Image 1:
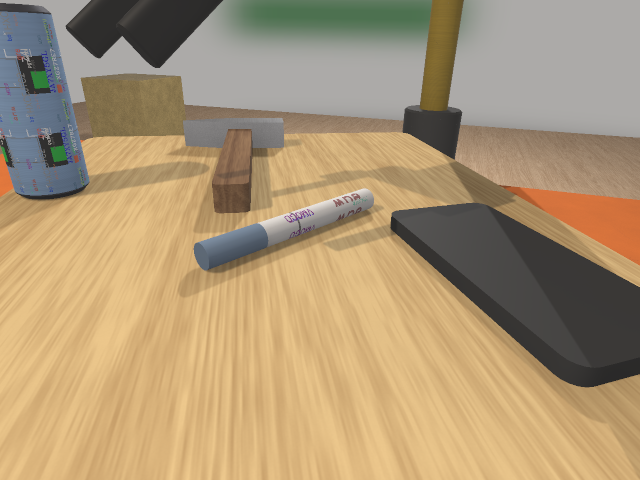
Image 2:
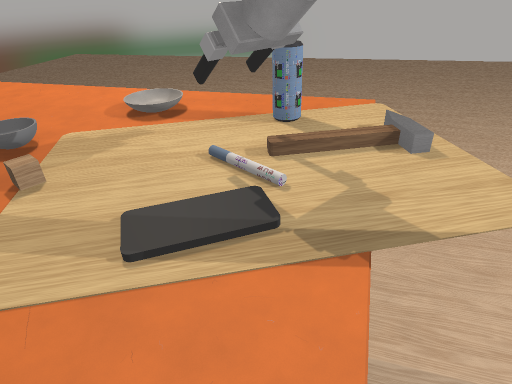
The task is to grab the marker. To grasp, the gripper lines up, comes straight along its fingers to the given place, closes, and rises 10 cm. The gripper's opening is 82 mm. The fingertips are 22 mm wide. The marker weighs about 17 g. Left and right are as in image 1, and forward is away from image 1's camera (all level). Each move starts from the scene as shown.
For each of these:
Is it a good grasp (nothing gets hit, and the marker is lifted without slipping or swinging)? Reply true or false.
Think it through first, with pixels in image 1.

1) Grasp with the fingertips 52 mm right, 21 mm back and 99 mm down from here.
Open fingertips: (187, 222) and (258, 275)
Their height above the table: 13 mm
Way in: clear.
The fingers overlap it by 19 mm from their tips.
Width at the pads: 15 mm
Once gripped, the pads press on it about 10° from head-on.
Weight: about 17 g
Center of mass: (296, 223)
The pads can hold that.
Answer: true

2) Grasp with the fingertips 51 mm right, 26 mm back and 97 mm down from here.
Open fingertips: (182, 221) and (253, 275)
Their height above the table: 15 mm
Way in: clear.
The fingers overlap it by 14 mm from their tips.
Width at the pads: 14 mm
Once gripped, the pads press on it about 20° from head-on.
Weight: about 17 g
Center of mass: (296, 223)
The pads can hold that.
Answer: true
